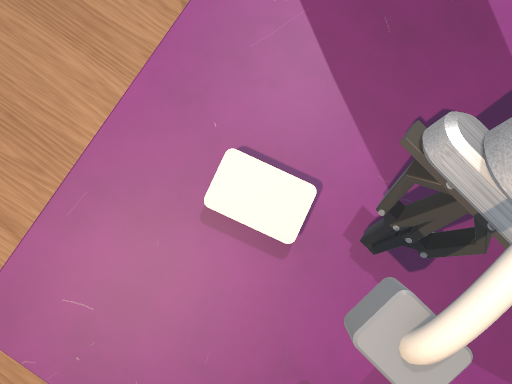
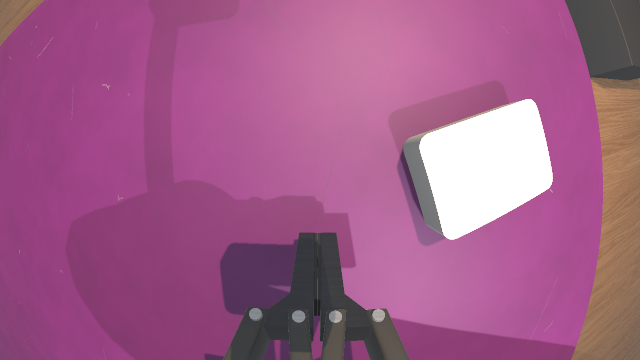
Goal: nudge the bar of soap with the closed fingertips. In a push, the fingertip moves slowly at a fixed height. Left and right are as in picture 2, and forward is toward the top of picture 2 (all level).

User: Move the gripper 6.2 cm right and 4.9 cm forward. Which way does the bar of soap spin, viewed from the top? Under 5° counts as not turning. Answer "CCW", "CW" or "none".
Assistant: CW

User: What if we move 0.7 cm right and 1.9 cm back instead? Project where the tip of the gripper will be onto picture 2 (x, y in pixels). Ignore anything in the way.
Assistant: (332, 281)
